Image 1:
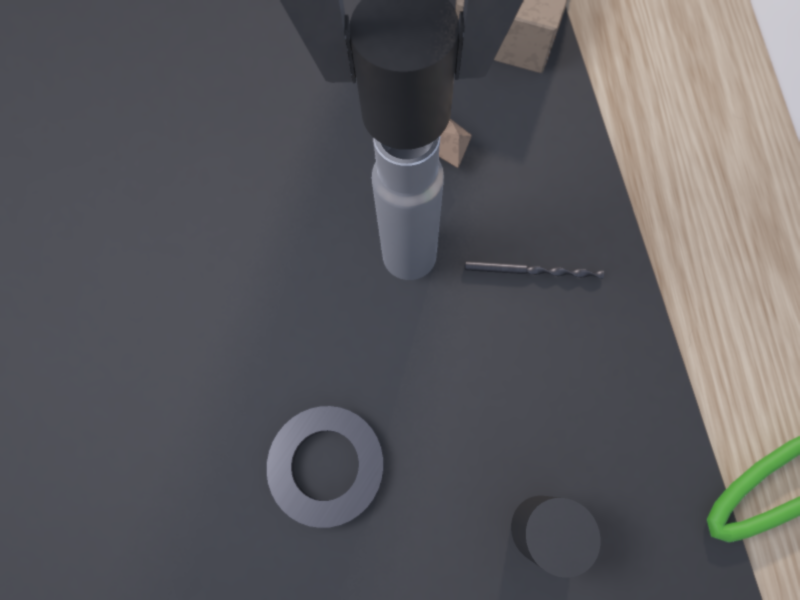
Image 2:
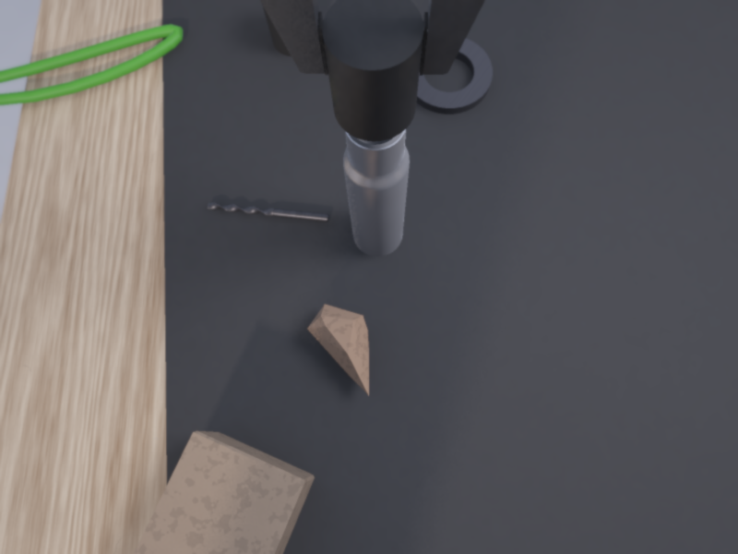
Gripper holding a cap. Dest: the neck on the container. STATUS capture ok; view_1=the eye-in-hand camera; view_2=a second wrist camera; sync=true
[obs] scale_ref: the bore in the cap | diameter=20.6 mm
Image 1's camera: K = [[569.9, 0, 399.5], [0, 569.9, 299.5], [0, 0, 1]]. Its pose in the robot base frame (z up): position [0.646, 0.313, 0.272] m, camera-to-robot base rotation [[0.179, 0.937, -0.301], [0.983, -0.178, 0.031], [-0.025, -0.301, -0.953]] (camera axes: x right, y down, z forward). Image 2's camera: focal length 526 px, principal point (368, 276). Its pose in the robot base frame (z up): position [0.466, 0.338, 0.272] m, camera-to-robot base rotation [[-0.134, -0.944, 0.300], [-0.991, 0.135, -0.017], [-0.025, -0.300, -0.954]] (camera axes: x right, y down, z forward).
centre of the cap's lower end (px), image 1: (406, 111)
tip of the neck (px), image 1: (406, 135)
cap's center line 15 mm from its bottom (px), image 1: (405, 72)
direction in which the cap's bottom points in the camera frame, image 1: [0.02, 0.30, 0.95]
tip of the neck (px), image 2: (375, 122)
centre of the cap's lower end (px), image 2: (374, 106)
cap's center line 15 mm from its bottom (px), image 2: (373, 70)
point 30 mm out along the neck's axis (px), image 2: (373, 51)
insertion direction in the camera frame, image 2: [0.02, 0.30, 0.95]
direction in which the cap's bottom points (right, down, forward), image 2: [0.02, 0.30, 0.95]
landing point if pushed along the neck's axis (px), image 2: (375, 125)
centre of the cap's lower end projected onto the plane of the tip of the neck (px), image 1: (406, 132)
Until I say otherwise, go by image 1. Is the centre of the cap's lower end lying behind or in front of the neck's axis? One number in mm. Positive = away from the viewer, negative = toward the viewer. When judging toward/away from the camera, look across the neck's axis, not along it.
+0.9
